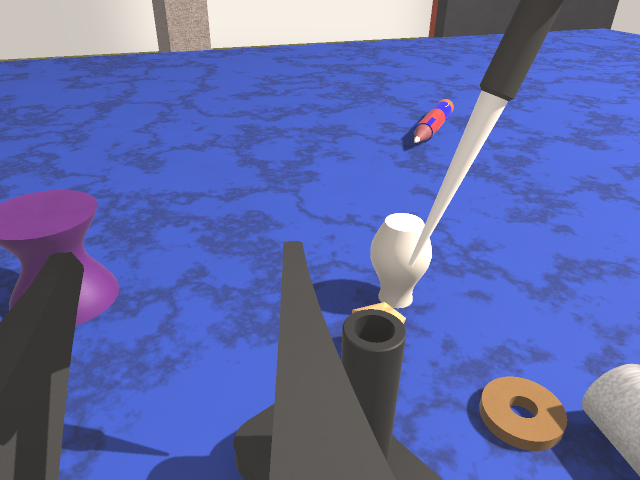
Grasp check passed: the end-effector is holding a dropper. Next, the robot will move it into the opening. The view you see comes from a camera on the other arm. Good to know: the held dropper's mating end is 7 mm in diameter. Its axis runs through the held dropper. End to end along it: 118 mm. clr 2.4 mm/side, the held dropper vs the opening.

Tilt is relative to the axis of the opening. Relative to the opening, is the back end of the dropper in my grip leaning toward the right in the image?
Yes

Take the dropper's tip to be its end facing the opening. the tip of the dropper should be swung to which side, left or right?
right

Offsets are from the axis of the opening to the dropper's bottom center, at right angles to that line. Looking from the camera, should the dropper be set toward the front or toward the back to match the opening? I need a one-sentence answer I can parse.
It should be set toward the front.

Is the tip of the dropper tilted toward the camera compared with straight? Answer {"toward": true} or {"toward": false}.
{"toward": true}

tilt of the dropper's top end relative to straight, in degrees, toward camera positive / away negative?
-12°
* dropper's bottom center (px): (410, 265)
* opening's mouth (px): (374, 328)
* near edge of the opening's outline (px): (372, 342)
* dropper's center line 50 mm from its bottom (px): (494, 95)
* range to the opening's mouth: 14.4 cm
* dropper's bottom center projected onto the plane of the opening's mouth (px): (405, 306)
